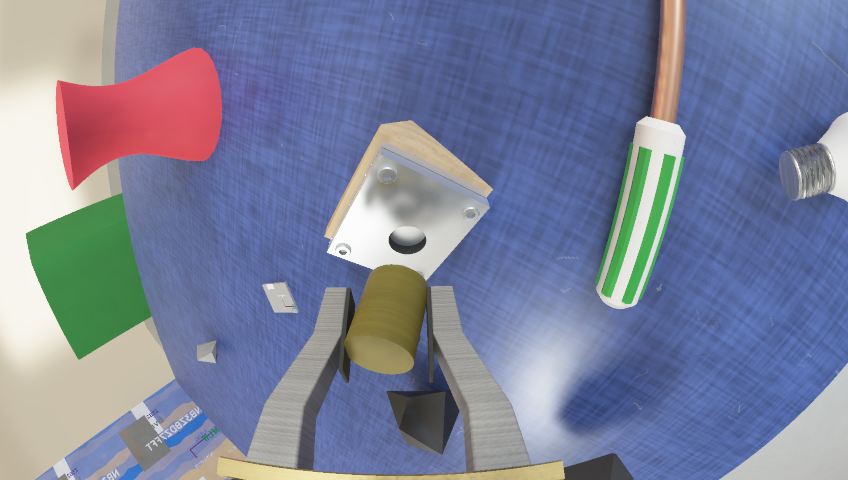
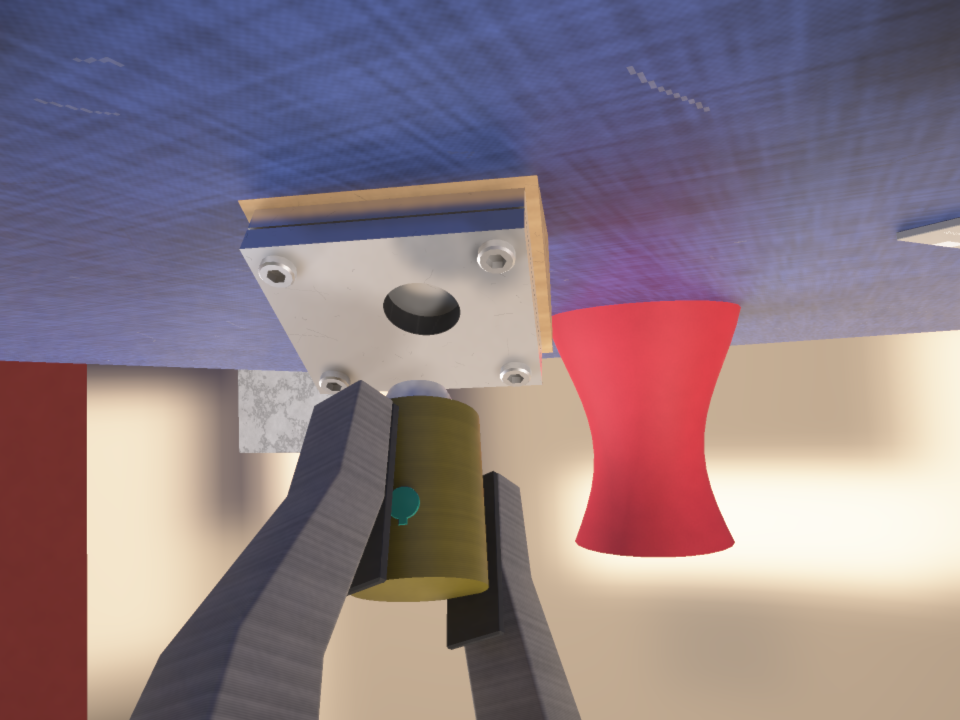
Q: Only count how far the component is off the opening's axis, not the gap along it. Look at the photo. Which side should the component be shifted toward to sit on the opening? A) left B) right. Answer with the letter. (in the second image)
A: A
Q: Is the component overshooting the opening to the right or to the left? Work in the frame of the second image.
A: right
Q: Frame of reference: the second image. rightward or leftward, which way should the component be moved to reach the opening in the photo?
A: leftward
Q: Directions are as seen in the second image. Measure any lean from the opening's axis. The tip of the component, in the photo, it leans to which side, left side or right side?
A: left
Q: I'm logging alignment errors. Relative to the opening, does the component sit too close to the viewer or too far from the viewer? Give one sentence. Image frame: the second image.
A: It sits too far from the viewer.
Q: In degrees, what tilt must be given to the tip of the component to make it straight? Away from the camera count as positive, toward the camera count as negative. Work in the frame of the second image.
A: +9°
